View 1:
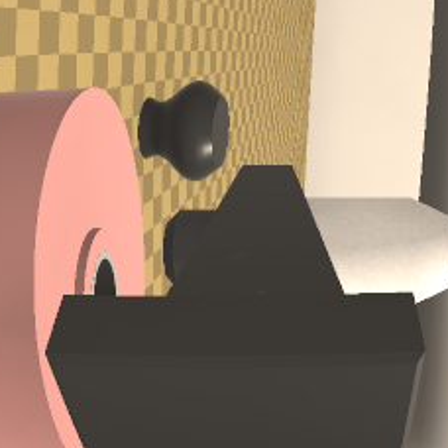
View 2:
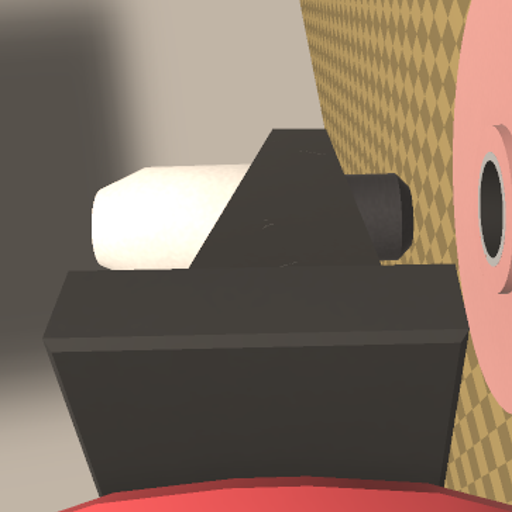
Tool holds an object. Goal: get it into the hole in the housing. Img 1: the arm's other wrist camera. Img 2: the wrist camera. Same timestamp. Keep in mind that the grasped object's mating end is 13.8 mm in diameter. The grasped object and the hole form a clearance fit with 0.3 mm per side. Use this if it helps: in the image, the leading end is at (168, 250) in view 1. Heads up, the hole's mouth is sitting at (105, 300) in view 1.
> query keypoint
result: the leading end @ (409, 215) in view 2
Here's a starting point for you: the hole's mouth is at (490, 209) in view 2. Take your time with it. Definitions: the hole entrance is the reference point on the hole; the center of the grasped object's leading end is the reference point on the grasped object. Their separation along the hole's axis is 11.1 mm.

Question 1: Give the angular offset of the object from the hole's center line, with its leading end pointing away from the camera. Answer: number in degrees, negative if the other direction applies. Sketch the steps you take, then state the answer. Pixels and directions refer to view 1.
If it were straight, the object would be seen about 80° from end-on
It's seen about 78° from end-on
Its rear end leans 80 - 78 = 2° towards the camera, so its leading end points away from the camera
=> 2
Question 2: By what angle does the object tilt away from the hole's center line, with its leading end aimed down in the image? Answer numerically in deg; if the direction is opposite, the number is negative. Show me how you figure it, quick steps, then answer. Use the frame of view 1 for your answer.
Leading end at (168, 250)
30 mm back along its center line: (346, 251)
If it were straight, that would be at (345, 248)
The difference has a component of 3.1 px down in the image
At about 5.95 px/mm, that's 3.1 / 5.95 = 0.5 mm
Its rear end leans asin(0.5 / 30) = 1° that way, so its leading end points up in the image
=> -1
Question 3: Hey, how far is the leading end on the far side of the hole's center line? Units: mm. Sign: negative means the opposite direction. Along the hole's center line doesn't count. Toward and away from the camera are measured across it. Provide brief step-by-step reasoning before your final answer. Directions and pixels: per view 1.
View 1: leading end at (168, 250), hole at (105, 300)
View 2: leading end at (409, 215), hole at (490, 209)
Let g be the gap along the axis, d the offset away from view 1's camera, and s the offset downward in view 1
s ≈ -8.7 mm
In view 1 it looks 10.7 mm out along the axis: 0.96 g + 0.27 d + 0.01 s = 10.7
In view 2 it looks 0.8 mm across the axis (down is positive): -0.99 d - 0.14 s = 0.8
Solving: g = 11.1 mm, d = 0.4 mm
=> 0.4
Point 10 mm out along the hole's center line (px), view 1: (162, 301)
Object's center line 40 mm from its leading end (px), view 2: (153, 225)
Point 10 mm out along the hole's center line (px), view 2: (423, 210)
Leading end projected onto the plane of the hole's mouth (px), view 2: (478, 214)
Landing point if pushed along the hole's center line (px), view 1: (106, 250)
